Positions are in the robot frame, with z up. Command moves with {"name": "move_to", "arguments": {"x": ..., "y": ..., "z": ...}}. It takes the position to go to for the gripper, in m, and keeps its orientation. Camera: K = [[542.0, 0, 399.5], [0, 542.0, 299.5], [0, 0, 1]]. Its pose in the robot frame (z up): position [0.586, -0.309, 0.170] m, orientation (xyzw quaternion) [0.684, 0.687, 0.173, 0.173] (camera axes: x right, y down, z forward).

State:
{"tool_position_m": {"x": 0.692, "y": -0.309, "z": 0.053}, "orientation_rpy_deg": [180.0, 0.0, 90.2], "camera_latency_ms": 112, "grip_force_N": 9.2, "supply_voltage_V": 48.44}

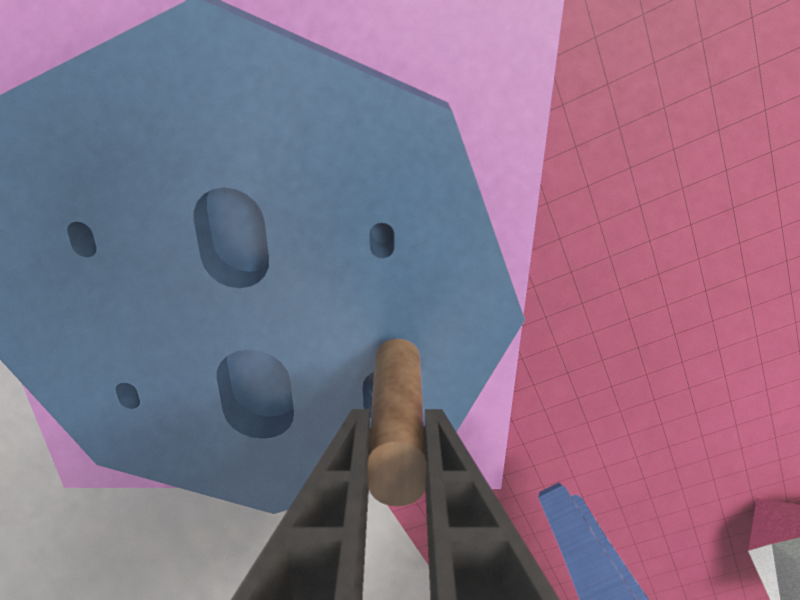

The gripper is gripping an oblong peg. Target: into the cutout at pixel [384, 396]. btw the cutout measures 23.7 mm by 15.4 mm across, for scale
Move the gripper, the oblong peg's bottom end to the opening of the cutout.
{"name": "move_to", "arguments": {"x": 0.707, "y": -0.314, "z": 0.049}}
